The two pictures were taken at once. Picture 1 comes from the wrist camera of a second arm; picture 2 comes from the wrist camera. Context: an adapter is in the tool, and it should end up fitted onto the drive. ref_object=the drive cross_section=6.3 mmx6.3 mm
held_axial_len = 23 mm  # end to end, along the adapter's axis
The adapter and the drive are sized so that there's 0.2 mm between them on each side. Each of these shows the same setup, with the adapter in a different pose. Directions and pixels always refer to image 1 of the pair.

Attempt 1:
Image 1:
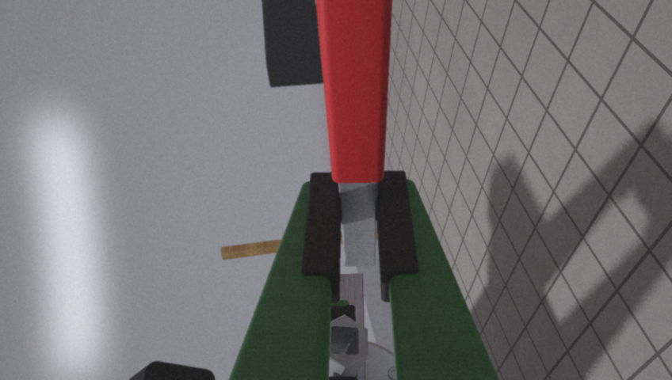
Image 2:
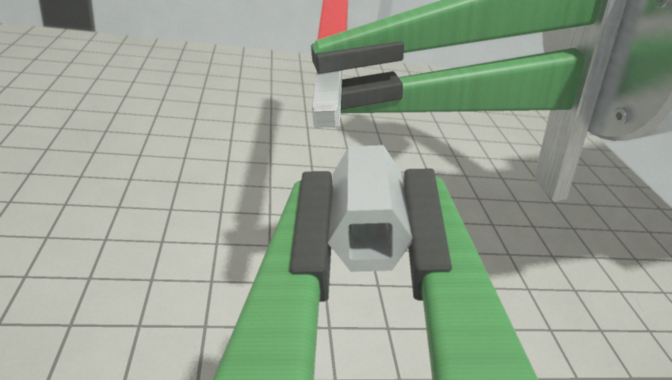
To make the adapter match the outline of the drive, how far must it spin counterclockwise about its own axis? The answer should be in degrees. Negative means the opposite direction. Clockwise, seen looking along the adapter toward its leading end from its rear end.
0
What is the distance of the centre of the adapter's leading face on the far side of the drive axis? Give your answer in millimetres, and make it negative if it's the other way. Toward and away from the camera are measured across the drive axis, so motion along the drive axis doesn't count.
-9
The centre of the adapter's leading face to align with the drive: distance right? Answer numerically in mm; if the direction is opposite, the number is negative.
4

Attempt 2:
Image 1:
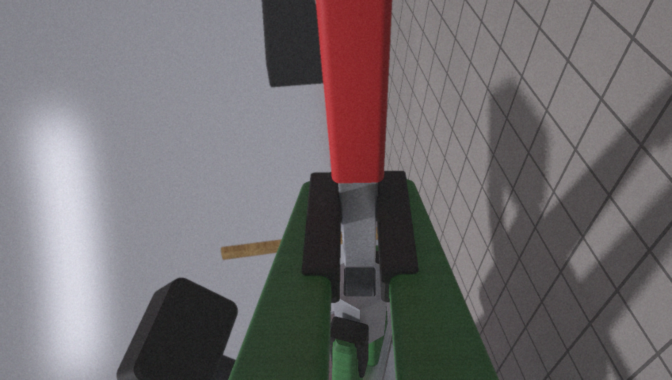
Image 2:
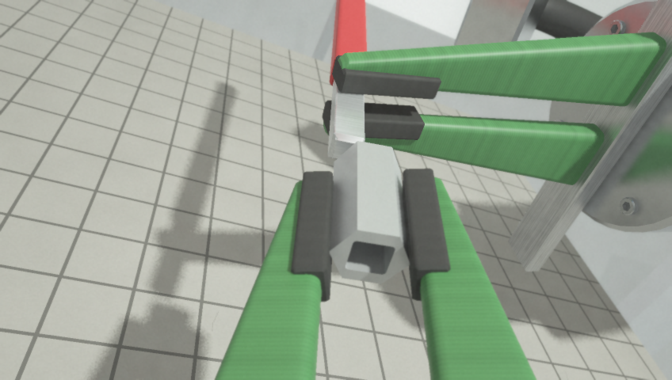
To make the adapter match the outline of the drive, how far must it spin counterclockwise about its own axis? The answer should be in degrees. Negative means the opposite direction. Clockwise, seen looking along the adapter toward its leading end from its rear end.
-1
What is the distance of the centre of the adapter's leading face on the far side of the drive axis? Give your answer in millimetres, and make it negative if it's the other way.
-4
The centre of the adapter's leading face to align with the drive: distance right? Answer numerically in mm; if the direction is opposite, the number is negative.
0

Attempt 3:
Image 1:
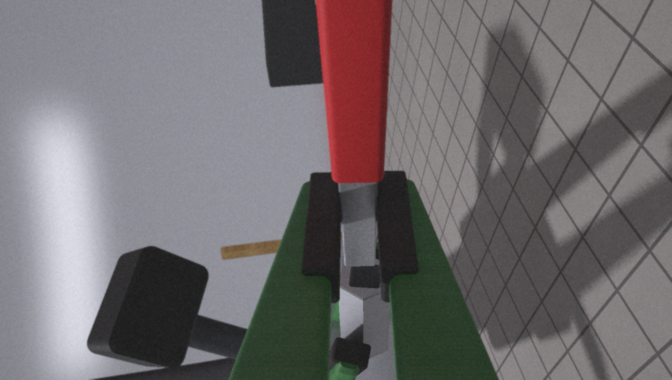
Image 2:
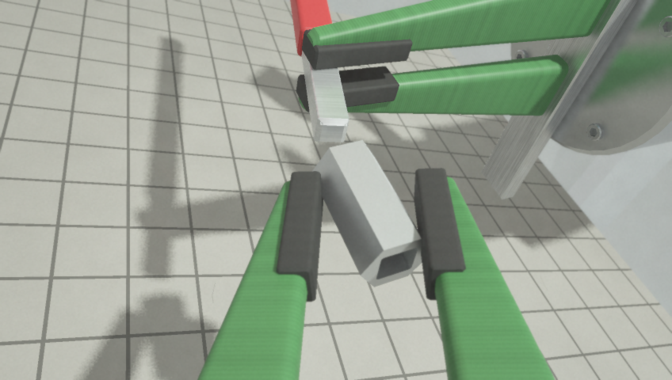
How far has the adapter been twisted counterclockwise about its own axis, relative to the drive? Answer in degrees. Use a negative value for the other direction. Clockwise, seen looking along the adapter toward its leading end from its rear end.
5
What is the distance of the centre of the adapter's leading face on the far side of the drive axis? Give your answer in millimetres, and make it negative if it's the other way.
-1
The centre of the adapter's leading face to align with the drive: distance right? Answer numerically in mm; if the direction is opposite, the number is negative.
-1
